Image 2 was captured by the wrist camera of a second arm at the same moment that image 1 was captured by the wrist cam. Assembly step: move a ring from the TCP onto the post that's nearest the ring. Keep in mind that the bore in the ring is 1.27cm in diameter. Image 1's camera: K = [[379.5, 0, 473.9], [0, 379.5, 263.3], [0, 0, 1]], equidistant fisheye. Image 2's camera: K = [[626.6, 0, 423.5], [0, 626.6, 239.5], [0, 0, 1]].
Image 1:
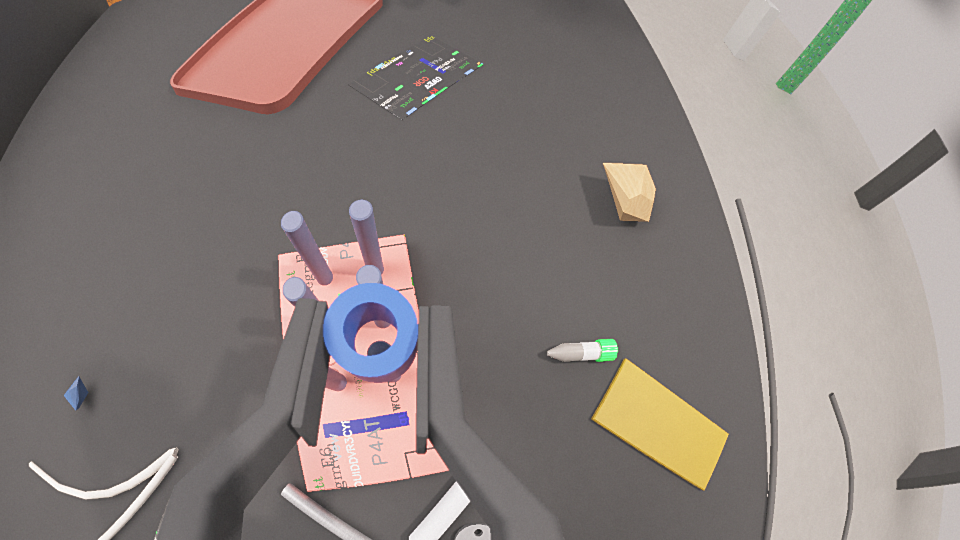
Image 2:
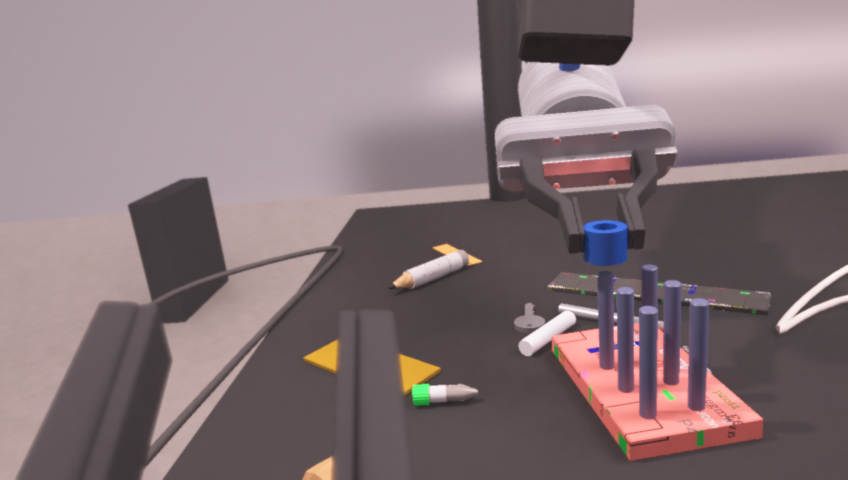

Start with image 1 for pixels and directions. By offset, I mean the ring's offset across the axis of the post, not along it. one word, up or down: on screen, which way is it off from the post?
up
